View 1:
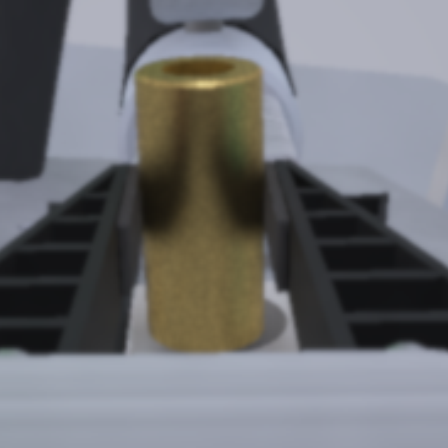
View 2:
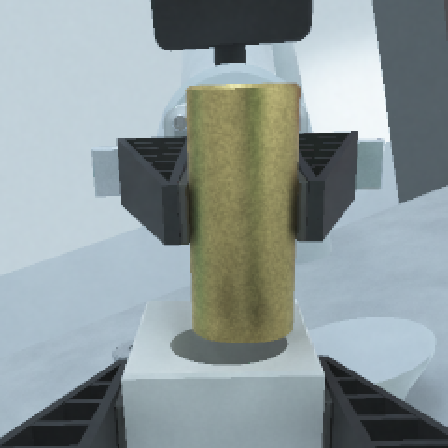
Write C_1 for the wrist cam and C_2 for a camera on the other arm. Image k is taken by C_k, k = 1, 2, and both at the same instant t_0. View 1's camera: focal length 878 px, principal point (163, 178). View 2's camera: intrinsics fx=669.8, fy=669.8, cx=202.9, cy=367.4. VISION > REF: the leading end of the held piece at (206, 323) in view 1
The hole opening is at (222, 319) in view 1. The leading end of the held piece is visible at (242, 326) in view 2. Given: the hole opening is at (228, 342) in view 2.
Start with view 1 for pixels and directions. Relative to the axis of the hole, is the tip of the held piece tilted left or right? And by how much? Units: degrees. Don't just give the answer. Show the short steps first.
Tip at (206, 323)
30 mm back along its center line: (201, 170)
If it were straight, that would be at (202, 170)
The difference has a component of 1.0 px left
At about 5.75 px/mm, that's 1.0 / 5.75 = 0.2 mm
Its back end leans asin(0.2 / 30) = 0° that way
Answer: 0°
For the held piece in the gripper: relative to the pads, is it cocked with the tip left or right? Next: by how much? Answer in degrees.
0°
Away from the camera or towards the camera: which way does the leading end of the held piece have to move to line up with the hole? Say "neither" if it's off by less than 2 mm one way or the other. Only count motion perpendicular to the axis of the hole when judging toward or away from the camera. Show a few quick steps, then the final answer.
View 1: tip at (206, 323), hole at (222, 319)
View 2: tip at (242, 326), hole at (228, 342)
Let g be the gap along the axis, d the offset away from view 1's camera, and s the offset to the right in view 1
s ≈ -3.0 mm
In view 1 it looks -0.7 mm out along the axis: 0.88 g + 0.48 d = -0.7
In view 2 it looks 3.4 mm out along the axis: 0.94 g - 0.35 d = 3.4
Solving: g = 1.8 mm, d = -4.8 mm
Answer: Away
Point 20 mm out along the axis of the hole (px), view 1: (220, 222)
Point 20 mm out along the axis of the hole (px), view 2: (227, 248)
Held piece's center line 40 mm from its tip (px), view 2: (242, 130)
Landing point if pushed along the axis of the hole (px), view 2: (242, 334)
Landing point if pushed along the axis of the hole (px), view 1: (206, 332)
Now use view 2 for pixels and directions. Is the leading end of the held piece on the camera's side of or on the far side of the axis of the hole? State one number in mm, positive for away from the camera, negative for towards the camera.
4.8
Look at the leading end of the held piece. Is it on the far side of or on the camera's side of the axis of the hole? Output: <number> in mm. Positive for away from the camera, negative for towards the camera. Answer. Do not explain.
4.8
